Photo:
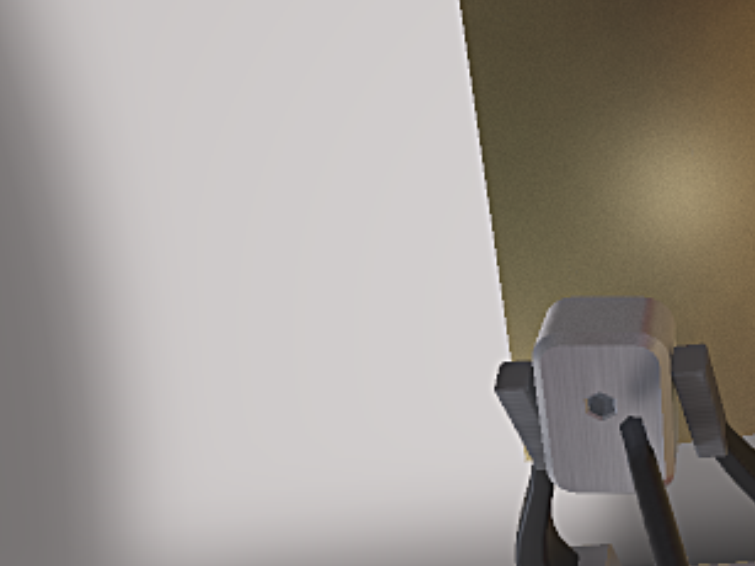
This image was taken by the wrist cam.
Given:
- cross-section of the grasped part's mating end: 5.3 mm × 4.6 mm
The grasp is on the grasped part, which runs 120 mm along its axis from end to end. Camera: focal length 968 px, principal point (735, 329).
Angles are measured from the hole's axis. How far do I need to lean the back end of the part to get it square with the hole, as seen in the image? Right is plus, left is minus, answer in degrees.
-15°
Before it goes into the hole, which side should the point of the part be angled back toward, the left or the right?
It should be angled back toward the right.
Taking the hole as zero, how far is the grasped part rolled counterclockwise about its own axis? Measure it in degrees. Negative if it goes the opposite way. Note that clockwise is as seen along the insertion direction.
+14
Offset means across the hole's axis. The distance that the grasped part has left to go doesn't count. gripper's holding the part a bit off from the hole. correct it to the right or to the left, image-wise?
to the left
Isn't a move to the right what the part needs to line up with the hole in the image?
No
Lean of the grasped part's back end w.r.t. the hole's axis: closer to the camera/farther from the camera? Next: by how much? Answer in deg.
4 degrees closer
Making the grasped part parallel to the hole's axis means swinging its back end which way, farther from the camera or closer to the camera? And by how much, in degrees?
4 degrees farther
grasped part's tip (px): (632, 425)
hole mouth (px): (600, 406)
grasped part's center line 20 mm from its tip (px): (650, 489)
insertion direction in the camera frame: [0.01, -0.51, 0.86]
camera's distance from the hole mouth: 19.2 cm
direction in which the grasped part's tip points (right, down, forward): [-0.25, -0.48, 0.84]
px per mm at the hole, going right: 5.1
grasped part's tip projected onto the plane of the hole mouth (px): (634, 409)
